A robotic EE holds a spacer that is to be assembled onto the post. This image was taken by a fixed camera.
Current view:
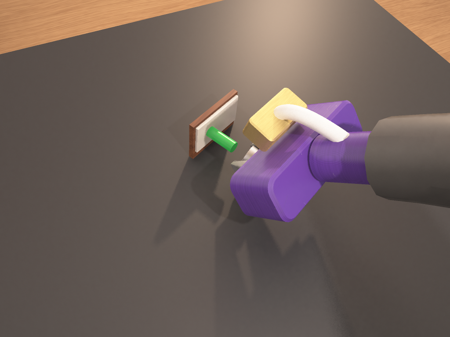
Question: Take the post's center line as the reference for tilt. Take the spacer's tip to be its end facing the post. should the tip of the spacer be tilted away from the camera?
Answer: yes
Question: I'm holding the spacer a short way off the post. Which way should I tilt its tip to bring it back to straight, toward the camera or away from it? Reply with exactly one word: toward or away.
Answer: away
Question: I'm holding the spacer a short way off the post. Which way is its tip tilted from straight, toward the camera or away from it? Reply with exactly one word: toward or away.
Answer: toward
